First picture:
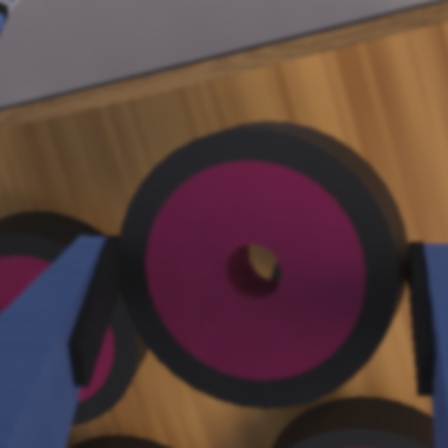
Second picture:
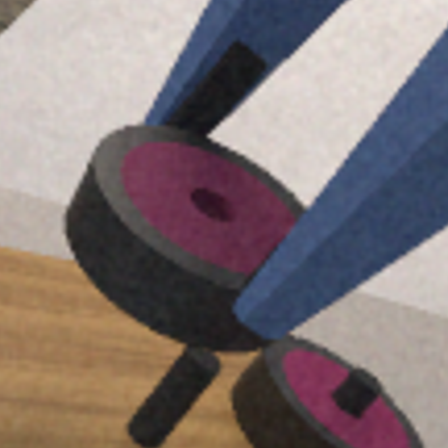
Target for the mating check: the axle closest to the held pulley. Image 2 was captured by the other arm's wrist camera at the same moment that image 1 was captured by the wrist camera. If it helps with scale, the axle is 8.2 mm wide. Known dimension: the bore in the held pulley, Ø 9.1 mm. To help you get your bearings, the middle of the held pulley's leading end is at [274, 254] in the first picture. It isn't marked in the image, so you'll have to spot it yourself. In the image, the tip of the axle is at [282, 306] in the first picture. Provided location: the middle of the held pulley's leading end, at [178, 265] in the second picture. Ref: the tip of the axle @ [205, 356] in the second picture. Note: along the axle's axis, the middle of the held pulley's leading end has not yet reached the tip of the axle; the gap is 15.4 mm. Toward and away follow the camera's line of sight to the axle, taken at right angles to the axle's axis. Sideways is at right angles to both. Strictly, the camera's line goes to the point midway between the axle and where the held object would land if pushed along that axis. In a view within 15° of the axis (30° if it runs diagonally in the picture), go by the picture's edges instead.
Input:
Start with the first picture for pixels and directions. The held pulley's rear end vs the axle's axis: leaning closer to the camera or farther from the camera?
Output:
closer
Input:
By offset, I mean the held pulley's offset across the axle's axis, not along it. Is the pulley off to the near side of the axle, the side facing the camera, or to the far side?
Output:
near
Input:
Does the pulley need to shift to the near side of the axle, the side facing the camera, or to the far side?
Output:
far
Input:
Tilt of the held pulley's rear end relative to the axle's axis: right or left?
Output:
left
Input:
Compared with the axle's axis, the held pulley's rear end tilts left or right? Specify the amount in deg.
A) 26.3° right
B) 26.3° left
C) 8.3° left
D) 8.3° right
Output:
C
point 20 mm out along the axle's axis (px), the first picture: [265, 355]
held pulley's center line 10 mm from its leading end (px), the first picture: [259, 266]
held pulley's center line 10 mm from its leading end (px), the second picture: [202, 223]
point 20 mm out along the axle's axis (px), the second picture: [265, 279]
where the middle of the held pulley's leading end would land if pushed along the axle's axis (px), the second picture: [132, 327]
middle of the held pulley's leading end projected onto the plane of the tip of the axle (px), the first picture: [287, 221]
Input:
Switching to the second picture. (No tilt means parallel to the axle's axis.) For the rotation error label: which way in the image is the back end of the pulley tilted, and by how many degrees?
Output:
Left, 4.9°
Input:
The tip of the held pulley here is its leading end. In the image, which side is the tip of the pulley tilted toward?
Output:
Right
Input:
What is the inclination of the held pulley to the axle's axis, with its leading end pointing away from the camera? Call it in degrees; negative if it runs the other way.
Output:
10.5
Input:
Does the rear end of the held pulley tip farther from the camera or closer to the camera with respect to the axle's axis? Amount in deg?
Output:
closer, 10.5°
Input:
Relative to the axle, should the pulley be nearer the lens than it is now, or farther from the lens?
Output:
Farther
